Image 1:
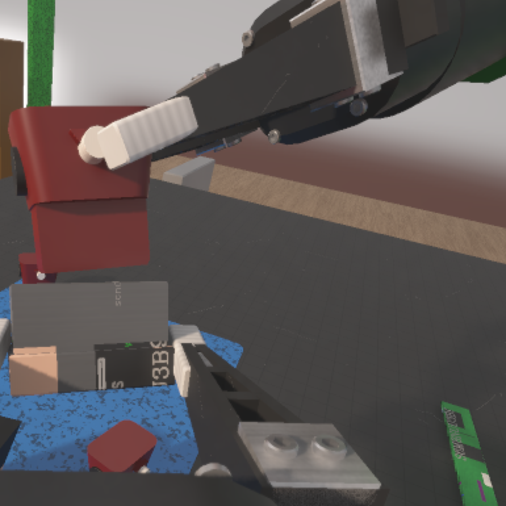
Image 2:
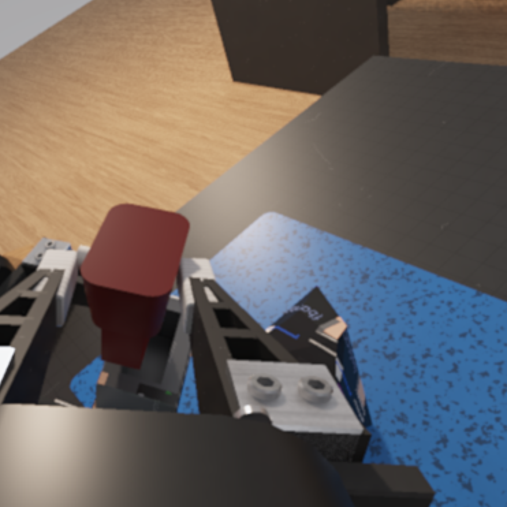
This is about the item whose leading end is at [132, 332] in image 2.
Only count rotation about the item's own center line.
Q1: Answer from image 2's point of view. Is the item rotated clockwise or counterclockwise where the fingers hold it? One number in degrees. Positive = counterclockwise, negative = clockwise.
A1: -13
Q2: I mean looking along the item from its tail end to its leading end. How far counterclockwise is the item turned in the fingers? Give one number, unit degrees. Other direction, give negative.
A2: -13
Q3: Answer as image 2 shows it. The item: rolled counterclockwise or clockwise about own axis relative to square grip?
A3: Clockwise
